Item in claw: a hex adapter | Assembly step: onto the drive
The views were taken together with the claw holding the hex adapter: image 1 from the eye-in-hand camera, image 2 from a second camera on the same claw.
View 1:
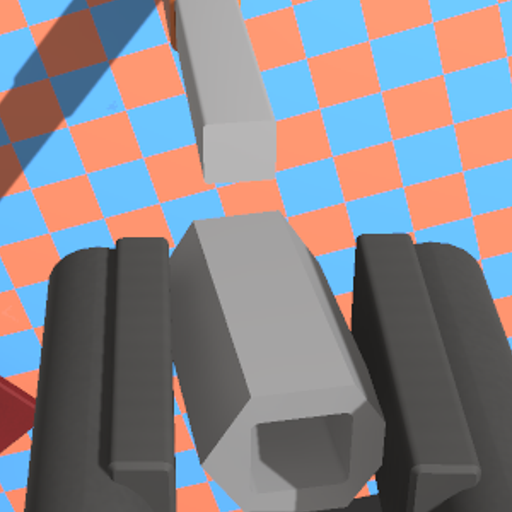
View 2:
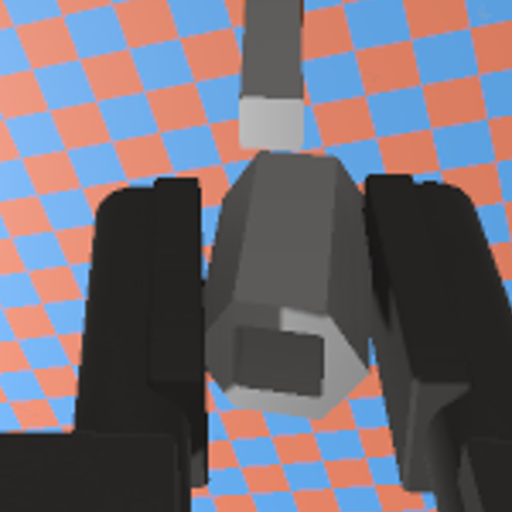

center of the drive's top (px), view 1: (239, 152)
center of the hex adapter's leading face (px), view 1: (235, 271)
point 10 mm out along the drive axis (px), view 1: (251, 197)
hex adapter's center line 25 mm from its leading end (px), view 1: (293, 432)
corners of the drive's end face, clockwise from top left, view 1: (202, 124), (276, 119), (275, 179), (203, 184)
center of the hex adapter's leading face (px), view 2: (297, 203)
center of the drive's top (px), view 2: (271, 124)
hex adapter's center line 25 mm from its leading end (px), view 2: (280, 343)
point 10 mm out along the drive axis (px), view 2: (270, 164)
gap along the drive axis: 21.1 mm
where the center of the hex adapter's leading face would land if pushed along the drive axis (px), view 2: (295, 112)
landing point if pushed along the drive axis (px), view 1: (213, 168)

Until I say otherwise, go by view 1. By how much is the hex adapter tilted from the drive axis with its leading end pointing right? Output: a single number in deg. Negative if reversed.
-5

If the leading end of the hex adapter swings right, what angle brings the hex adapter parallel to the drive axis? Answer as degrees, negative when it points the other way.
5

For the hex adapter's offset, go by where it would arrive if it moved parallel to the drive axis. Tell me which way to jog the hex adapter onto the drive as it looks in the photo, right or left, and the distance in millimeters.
Right, 3.9 millimeters

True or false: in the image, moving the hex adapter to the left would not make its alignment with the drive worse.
False

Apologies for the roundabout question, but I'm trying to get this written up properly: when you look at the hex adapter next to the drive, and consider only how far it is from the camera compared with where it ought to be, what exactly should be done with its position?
Move it closer to the camera
